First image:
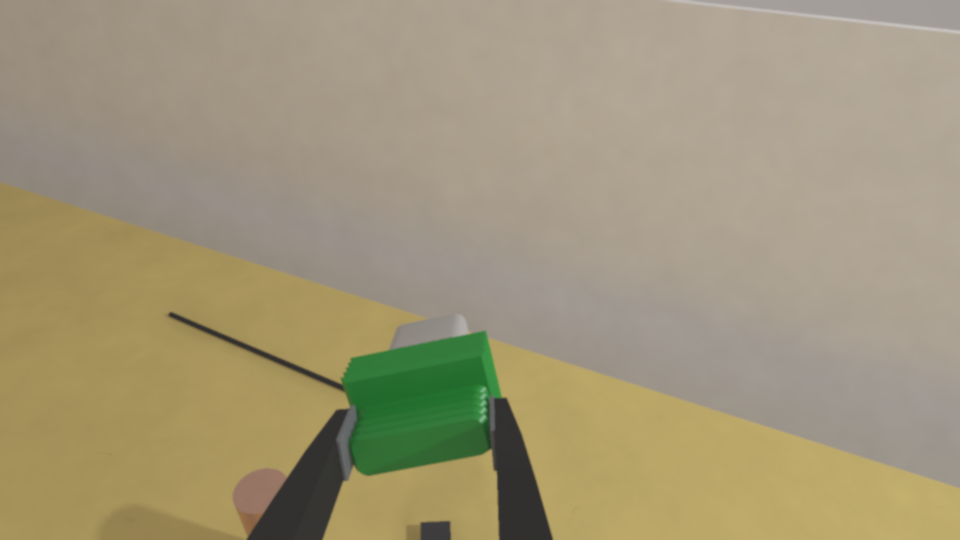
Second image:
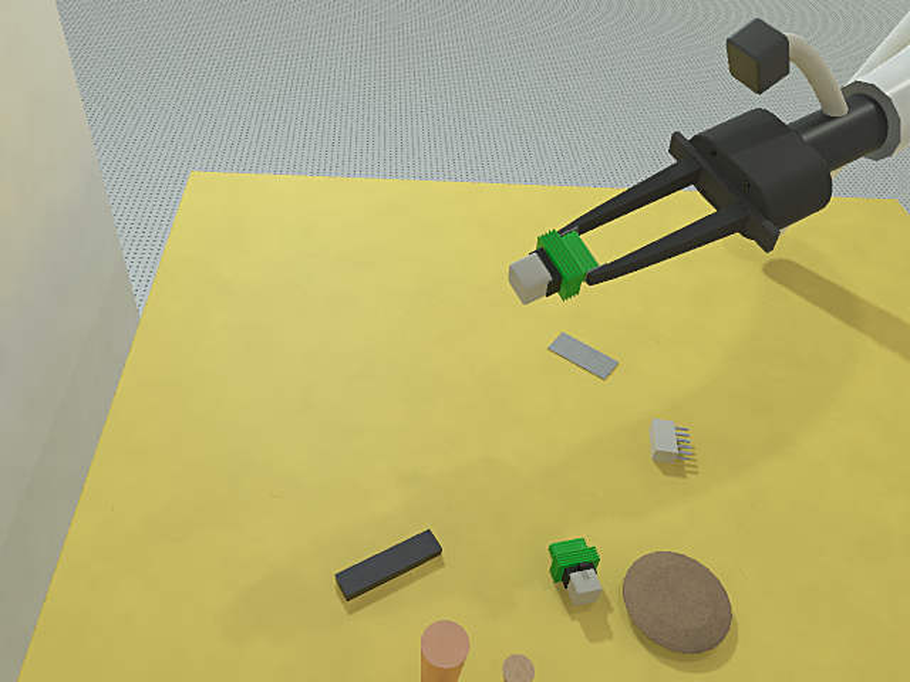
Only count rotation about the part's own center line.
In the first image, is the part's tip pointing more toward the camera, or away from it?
Away
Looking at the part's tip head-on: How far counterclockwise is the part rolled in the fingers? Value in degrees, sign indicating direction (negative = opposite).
-8
